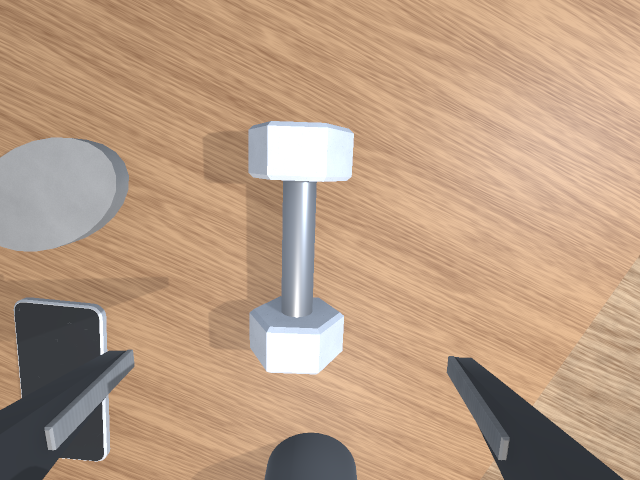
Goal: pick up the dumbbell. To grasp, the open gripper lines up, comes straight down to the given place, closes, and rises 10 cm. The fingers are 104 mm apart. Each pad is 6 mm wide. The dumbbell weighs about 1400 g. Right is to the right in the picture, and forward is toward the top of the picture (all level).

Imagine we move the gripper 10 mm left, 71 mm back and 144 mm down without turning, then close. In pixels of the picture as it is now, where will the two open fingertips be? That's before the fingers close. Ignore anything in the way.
(230, 341) and (363, 343)

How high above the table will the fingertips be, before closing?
34 mm

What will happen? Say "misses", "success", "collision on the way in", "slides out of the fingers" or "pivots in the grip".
slides out of the fingers

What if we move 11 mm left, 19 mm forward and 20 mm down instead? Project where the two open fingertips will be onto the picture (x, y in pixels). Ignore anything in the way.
(128, 283) and (403, 288)

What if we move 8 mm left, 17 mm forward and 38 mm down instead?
(159, 274) and (401, 278)
